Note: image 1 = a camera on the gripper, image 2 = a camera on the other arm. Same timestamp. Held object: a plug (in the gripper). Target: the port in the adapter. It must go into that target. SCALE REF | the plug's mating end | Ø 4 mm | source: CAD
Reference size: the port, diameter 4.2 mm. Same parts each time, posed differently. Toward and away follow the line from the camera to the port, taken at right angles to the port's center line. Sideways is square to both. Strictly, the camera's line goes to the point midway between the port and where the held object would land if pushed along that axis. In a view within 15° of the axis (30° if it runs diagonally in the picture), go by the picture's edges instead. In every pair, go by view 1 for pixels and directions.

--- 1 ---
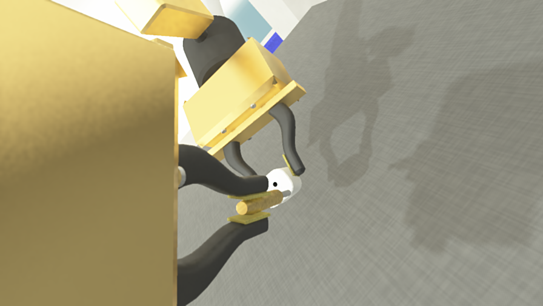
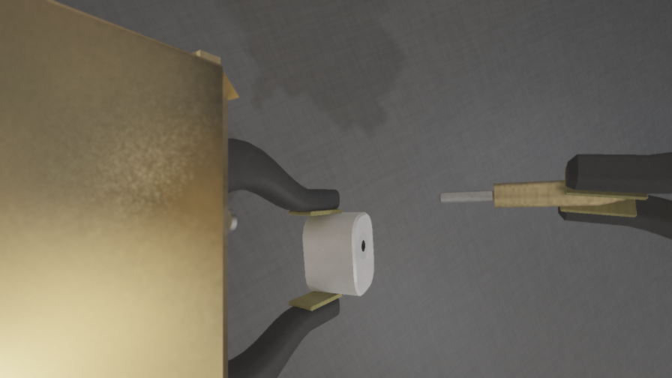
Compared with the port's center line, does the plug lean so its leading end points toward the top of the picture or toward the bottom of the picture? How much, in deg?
Down, 2°
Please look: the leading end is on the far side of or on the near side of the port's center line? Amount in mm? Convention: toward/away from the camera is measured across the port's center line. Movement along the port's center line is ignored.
Near side, 18.9 mm
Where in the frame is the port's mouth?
[275, 184]
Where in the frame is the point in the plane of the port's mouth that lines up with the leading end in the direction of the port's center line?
[302, 186]

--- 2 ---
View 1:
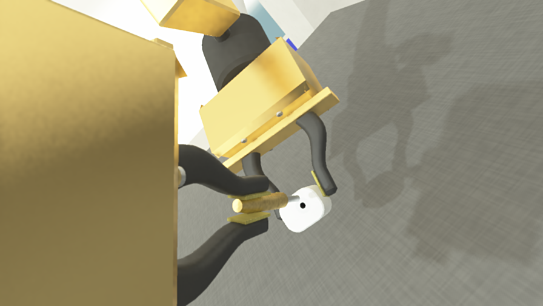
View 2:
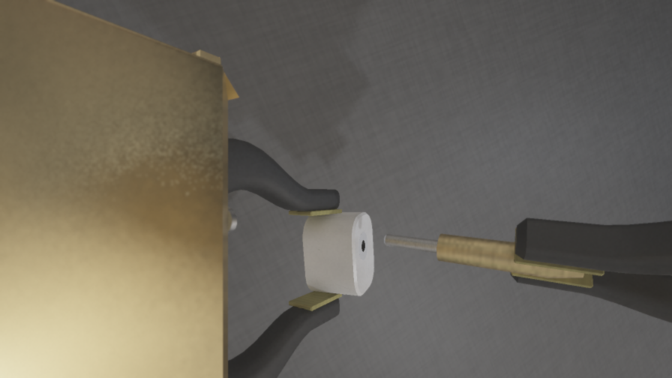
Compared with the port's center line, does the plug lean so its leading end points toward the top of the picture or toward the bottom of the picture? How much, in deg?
Down, 7°
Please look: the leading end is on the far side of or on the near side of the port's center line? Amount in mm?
Near side, 2.8 mm
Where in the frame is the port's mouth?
[302, 205]
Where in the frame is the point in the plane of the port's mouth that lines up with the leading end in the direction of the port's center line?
[303, 196]

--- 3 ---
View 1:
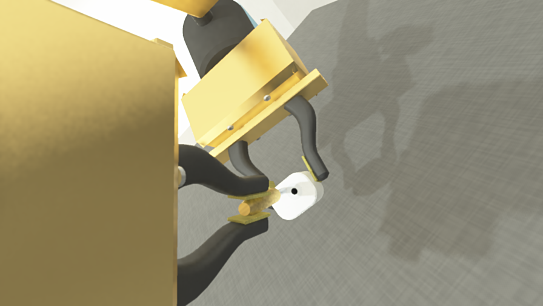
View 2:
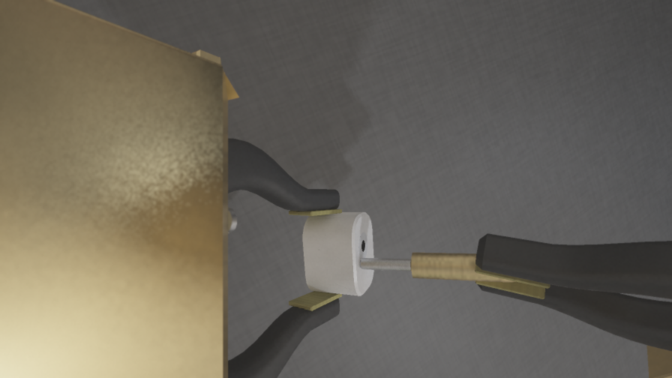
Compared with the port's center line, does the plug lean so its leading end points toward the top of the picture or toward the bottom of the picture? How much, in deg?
Up, 2°
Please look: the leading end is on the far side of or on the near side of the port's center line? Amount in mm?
Far side, 6.2 mm
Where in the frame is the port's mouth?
[294, 191]
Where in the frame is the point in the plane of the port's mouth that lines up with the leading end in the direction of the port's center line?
[283, 190]

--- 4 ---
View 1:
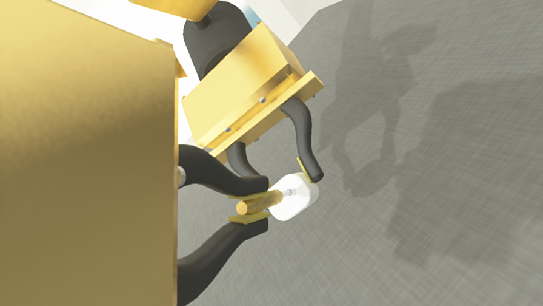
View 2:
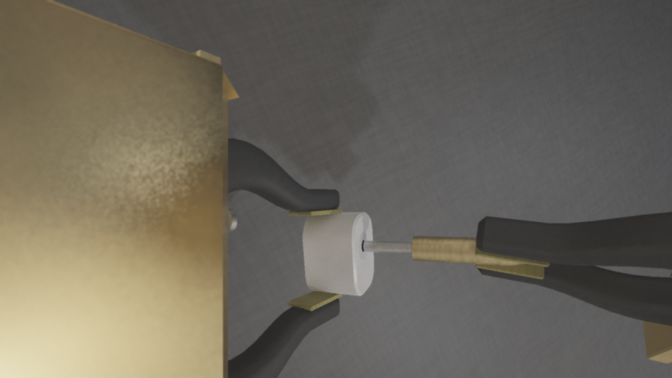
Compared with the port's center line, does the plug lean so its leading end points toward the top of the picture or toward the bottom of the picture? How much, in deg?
0°
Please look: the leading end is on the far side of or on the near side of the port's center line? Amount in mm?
0.0 mm
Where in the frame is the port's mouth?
[288, 192]
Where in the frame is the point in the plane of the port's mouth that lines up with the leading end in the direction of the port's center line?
[288, 192]

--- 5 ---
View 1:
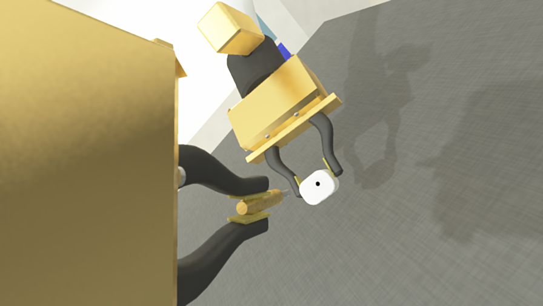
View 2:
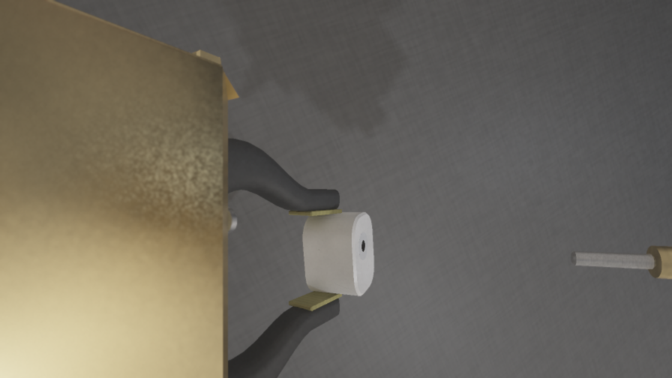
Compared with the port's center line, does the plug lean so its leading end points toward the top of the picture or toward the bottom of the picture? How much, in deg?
0°
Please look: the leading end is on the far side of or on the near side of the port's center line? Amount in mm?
Far side, 0.9 mm
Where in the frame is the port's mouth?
[317, 183]
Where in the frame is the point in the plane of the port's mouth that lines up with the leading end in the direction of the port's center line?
[316, 183]

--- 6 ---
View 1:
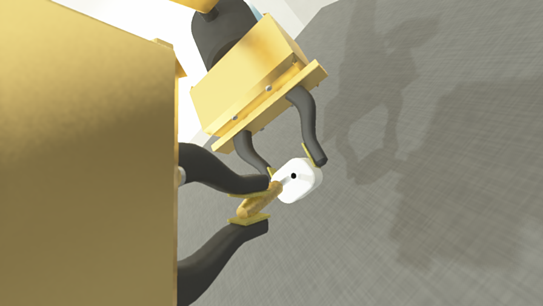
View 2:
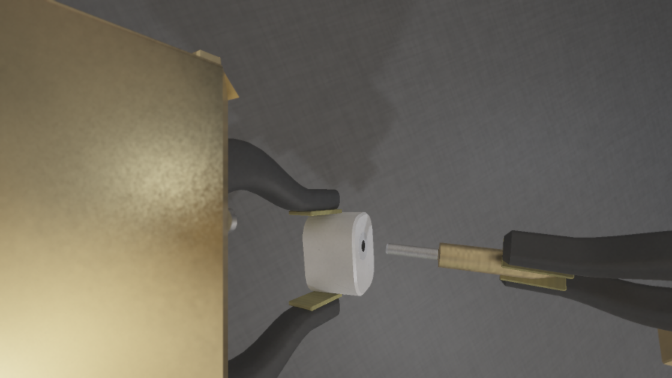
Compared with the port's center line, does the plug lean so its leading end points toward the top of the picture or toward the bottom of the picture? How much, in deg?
Up, 11°
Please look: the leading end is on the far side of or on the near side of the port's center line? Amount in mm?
Far side, 0.3 mm
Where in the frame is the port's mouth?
[293, 175]
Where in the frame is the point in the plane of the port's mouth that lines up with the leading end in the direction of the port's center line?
[293, 177]
